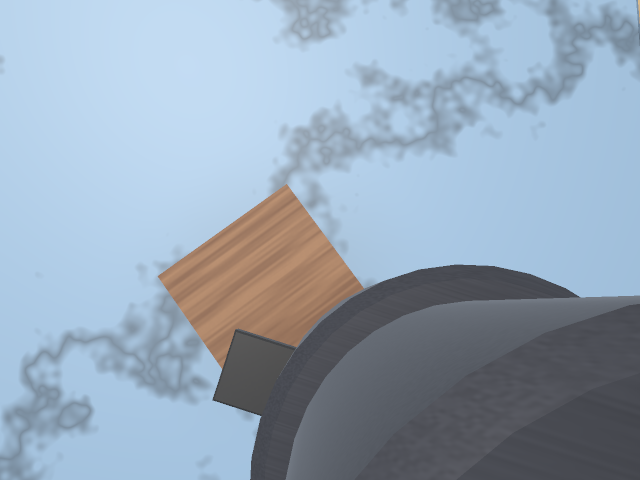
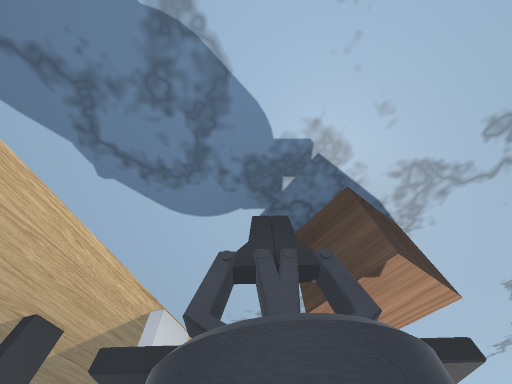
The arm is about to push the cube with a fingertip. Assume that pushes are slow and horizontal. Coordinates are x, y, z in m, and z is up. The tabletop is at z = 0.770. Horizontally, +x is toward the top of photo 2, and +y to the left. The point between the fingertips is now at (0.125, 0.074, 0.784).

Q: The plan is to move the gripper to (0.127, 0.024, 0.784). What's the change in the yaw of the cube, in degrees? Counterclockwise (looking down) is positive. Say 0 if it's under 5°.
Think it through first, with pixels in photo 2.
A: The push goes from (269, 223) to (360, 219).
In photo 2, it goes mostly right.
The center of mass is at (359, 262). Projected to the push's height, it's at (351, 248).
The push's line passes above the center of mass.
Pushing right, above the center of mass, turns it clockwise.
Answer: -43

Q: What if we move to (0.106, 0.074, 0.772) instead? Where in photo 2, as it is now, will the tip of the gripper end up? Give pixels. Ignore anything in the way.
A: (267, 235)

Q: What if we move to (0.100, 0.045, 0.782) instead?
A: (314, 252)
